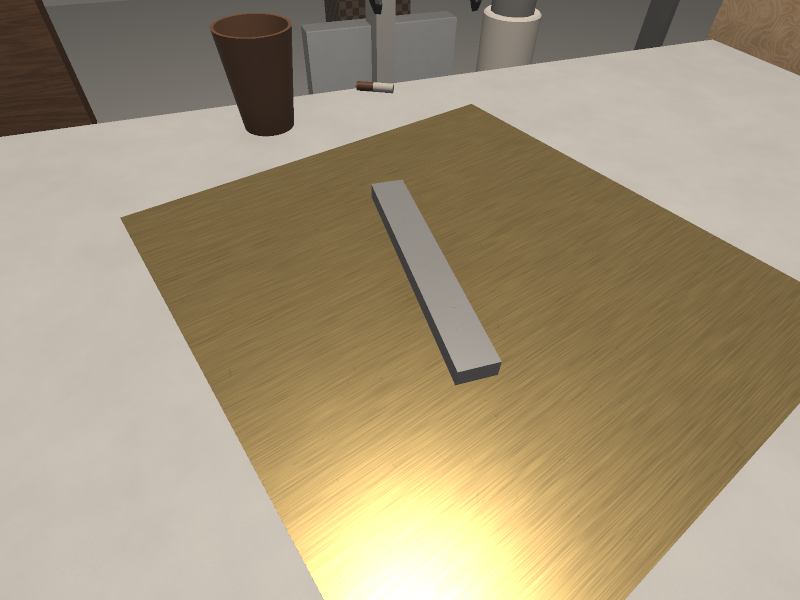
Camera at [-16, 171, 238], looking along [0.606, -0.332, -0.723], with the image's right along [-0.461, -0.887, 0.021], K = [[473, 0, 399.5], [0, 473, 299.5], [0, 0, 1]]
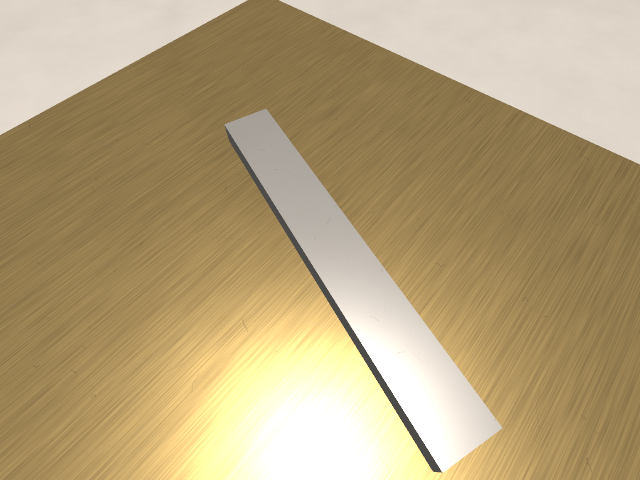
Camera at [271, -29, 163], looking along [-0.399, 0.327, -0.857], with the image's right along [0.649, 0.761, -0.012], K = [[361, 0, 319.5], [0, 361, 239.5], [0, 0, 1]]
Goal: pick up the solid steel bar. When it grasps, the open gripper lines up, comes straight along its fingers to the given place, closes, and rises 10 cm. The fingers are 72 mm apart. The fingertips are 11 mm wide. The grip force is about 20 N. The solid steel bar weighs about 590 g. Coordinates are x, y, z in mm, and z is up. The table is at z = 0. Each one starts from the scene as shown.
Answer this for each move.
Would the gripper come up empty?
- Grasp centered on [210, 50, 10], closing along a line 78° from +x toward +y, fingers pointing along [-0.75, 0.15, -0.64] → No
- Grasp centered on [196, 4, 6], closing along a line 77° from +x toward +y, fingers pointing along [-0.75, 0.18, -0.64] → Yes
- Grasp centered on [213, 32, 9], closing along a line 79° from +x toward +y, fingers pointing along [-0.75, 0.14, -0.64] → No
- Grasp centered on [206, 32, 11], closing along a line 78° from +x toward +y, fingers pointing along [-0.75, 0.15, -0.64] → No
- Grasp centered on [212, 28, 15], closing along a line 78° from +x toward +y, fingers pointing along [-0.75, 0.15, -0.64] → No
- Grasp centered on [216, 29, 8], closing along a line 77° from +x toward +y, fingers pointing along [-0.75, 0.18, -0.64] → No
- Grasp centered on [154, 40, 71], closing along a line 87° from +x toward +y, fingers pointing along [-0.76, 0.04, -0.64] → Yes
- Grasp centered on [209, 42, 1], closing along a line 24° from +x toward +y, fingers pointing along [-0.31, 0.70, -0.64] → Yes
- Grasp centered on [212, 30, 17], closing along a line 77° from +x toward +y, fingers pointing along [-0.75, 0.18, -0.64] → Yes
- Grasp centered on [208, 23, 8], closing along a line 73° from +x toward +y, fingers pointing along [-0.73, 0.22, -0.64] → No
